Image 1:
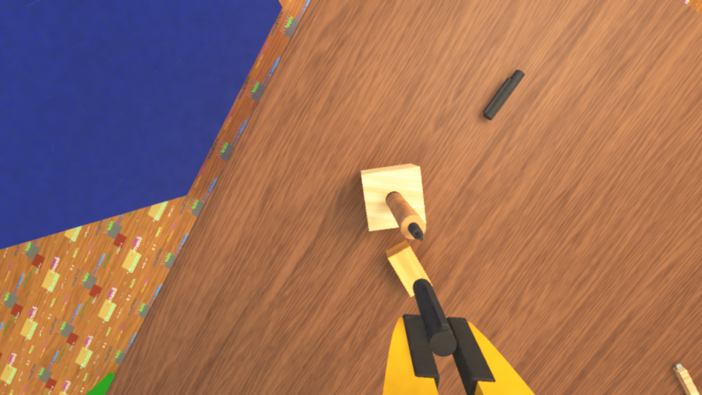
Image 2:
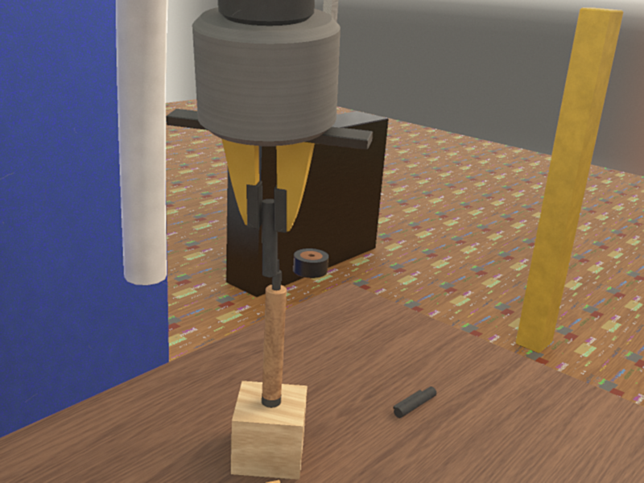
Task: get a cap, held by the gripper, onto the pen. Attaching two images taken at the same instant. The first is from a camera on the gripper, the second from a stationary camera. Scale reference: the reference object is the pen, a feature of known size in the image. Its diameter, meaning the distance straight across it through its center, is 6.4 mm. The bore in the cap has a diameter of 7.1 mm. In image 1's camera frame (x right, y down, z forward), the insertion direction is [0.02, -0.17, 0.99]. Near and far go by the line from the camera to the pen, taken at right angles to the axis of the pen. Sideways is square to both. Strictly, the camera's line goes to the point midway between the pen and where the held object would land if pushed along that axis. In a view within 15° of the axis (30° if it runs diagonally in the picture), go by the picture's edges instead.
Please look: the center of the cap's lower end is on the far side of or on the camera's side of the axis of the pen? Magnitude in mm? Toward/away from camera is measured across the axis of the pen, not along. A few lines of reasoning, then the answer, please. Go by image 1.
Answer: Image 1: leading end at (421, 286), pen at (421, 239)
Image 2: leading end at (269, 274), pen at (277, 260)
Let g be the gap along the axis, d the offset away from image 1's camera, and s the offset to the right in image 1
s ≈ -11.1 mm
In image 1 it looks 19.7 mm out along the axis: 0.35 g + 0.93 d + 0.09 s = 19.7
In image 2 it looks -9.4 mm out along the axis: 0.92 g - 0.38 d + 0.11 s = -9.4
Solving: g = 0.3 mm, d = 22.2 mm
=> far side, 22.2 mm
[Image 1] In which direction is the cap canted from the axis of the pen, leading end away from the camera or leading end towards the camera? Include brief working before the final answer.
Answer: If it were straight, the cap would be seen about 28° from end-on
It's seen about 25° from end-on
Its rear end leans 28 - 25 = 3° towards the camera, so its leading end points away from the camera
=> away
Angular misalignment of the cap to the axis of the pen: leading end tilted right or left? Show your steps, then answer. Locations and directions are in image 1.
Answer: Leading end at (421, 286)
30 mm back along its center line: (433, 317)
If it were straight, that would be at (437, 320)
The difference has a component of 2.0 px left
At about 2.47 px/mm, that's 2.0 / 2.47 = 0.8 mm
Its rear end leans asin(0.8 / 30) = 2° that way, so its leading end points right
=> right
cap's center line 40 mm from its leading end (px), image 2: (269, 213)
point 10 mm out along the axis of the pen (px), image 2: (278, 246)
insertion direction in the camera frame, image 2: [-0.06, 0.93, 0.37]
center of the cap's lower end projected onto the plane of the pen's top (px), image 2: (269, 275)
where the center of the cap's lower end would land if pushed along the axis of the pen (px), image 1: (421, 286)
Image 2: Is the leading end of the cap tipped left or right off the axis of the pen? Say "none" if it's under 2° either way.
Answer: right
